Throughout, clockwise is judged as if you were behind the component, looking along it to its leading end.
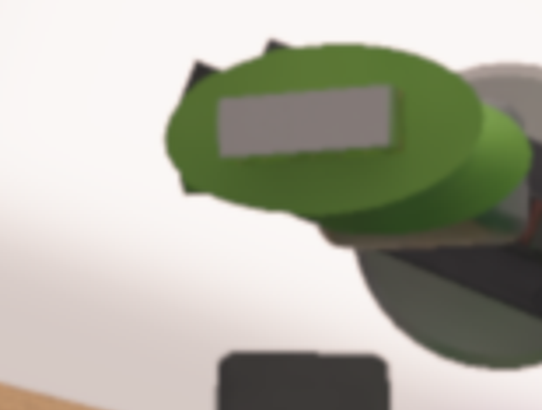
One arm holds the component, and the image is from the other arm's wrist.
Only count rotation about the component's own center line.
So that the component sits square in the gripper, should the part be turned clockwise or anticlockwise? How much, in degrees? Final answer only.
25° anticlockwise
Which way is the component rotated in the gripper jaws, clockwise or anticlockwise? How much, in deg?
25° clockwise
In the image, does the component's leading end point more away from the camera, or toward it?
Toward
